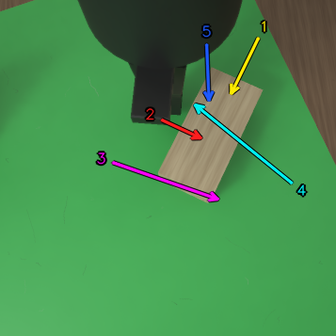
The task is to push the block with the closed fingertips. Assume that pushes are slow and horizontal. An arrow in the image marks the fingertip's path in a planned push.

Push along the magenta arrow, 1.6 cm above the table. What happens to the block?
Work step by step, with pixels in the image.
The push goes from (113, 162) to (217, 199).
In the image, it goes mostly right.
The center of mass is at (209, 136).
The push's line passes below the center of mass.
Pushing right, below the center of mass, turns it counterclockwise.
Answer: It slides, and turns counterclockwise by about 45° (seen from above).
